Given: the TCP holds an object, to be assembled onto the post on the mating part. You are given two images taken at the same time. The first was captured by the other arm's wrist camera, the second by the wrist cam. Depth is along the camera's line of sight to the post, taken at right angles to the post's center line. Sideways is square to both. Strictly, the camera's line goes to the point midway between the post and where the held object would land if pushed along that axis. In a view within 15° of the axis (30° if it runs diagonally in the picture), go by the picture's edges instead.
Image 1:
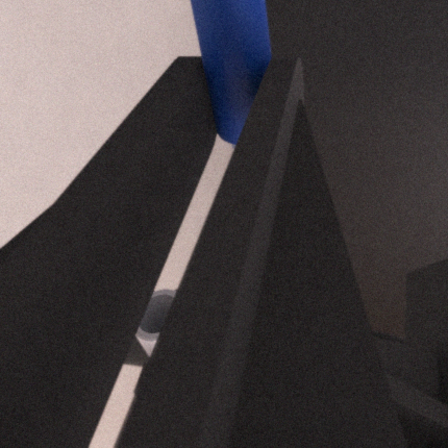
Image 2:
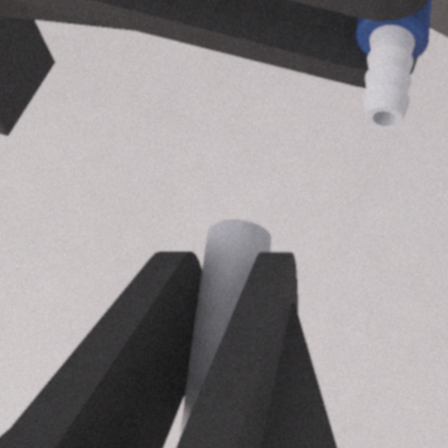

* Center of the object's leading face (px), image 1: (158, 313)
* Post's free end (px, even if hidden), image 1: (256, 182)
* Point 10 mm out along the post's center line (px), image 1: (262, 214)
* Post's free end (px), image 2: (384, 118)
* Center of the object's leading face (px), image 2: (239, 234)
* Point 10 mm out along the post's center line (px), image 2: (378, 176)
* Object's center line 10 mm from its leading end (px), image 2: (233, 291)
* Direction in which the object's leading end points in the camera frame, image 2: [0.00, -0.88, 0.47]
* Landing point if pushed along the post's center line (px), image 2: (254, 163)
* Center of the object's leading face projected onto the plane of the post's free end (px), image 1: (142, 269)
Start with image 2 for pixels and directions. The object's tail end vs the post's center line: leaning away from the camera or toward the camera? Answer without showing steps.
Toward
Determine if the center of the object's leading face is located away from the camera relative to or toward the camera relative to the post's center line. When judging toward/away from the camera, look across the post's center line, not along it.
Away
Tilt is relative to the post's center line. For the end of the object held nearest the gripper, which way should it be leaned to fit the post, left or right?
left
